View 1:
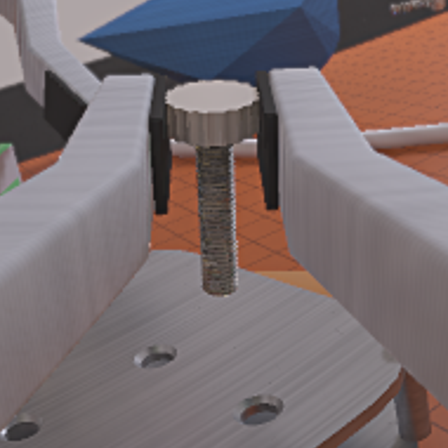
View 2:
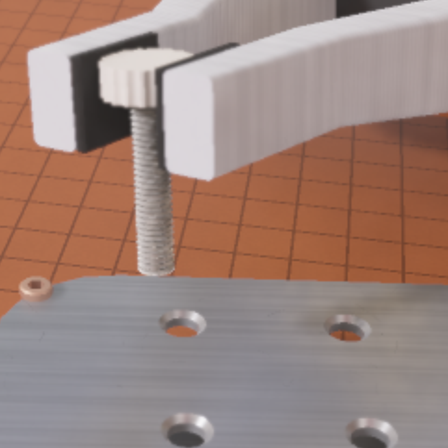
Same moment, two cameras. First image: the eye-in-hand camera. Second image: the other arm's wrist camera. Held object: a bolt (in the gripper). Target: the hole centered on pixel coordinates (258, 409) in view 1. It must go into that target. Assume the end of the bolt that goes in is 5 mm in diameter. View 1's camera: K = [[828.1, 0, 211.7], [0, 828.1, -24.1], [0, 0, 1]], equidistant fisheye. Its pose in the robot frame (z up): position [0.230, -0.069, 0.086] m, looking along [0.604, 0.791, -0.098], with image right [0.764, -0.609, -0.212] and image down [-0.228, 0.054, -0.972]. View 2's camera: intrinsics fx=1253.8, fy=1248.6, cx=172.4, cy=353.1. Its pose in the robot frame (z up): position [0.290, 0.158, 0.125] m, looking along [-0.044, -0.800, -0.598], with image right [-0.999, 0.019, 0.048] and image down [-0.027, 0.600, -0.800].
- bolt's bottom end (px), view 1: (220, 287)
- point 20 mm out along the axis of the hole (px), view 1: (226, 283)
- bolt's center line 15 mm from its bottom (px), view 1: (216, 190)
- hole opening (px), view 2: (182, 323)
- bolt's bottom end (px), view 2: (156, 269)
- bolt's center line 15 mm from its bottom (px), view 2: (152, 161)
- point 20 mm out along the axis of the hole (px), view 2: (190, 204)
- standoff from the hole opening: 14.8 mm
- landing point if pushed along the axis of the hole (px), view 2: (152, 357)
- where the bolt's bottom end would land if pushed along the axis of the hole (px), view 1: (241, 374)
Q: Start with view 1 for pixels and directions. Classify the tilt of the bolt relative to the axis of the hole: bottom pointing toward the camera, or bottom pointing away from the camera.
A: away
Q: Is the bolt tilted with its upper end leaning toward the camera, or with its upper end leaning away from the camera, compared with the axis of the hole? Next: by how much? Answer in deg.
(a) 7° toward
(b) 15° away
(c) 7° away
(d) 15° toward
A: a
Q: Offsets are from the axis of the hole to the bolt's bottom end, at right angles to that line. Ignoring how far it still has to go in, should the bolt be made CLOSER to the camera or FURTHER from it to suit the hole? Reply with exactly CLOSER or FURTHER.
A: CLOSER
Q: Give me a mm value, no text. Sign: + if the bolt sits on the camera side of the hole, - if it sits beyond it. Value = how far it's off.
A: -9.6
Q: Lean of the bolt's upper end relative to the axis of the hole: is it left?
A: no
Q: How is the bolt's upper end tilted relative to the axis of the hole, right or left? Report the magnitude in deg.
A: 9° right
